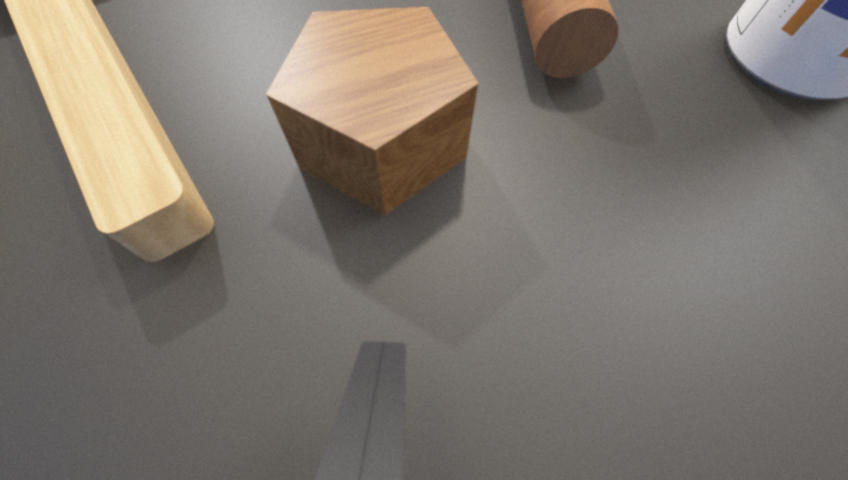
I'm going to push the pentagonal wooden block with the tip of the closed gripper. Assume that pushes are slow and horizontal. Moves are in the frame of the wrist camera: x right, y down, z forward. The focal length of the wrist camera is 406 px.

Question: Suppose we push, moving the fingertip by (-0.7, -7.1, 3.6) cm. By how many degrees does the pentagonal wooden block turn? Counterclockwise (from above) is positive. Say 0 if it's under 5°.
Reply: 0

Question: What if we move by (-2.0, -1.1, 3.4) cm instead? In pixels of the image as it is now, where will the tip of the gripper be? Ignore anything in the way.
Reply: (334, 295)

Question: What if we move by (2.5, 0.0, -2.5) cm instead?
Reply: (501, 391)
